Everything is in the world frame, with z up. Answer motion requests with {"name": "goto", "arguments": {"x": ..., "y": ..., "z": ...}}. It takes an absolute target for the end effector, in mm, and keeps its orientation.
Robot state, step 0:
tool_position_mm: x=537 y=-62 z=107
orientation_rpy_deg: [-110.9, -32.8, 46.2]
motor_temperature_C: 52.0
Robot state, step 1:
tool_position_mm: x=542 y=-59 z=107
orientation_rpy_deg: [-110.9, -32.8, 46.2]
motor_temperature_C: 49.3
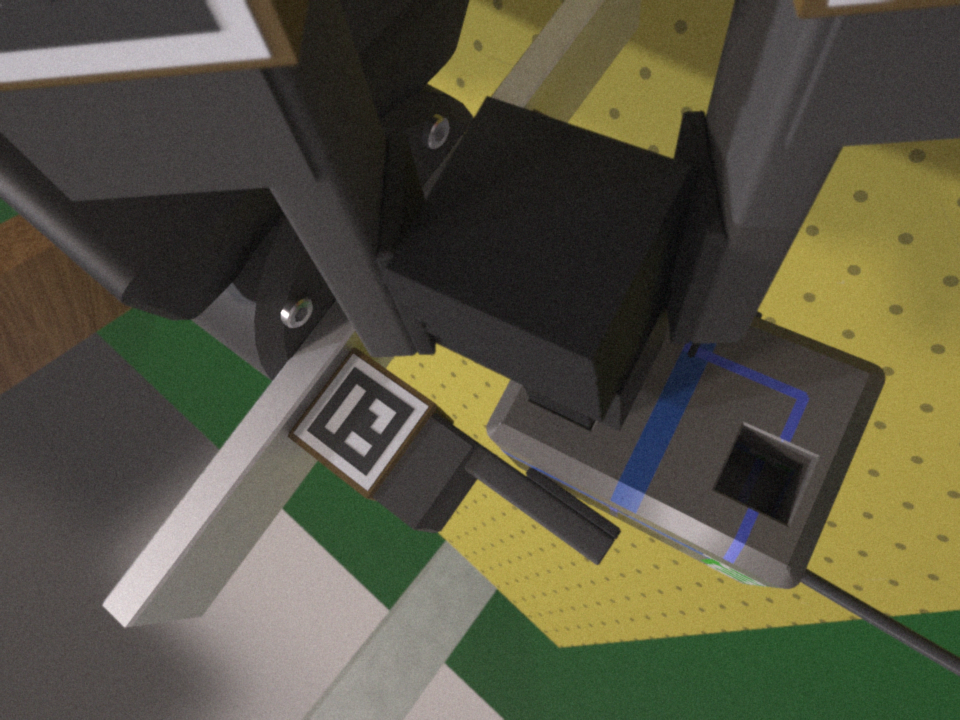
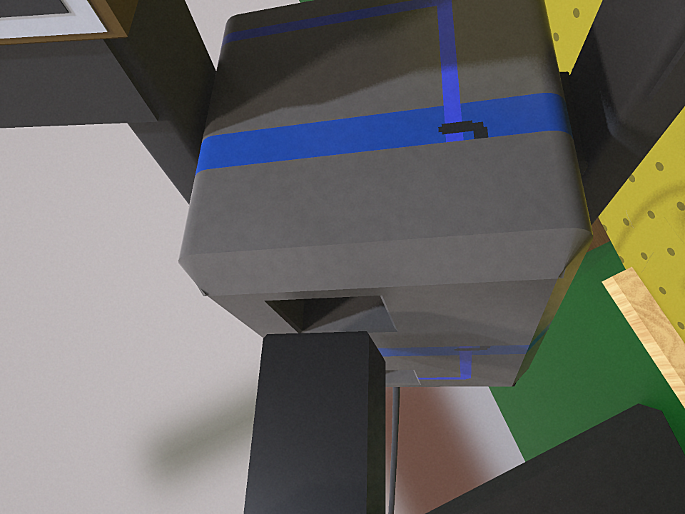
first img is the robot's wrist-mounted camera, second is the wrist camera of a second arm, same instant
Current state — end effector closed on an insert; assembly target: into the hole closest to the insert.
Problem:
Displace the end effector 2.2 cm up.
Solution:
{"name": "goto", "arguments": {"x": 542, "y": -59, "z": 129}}
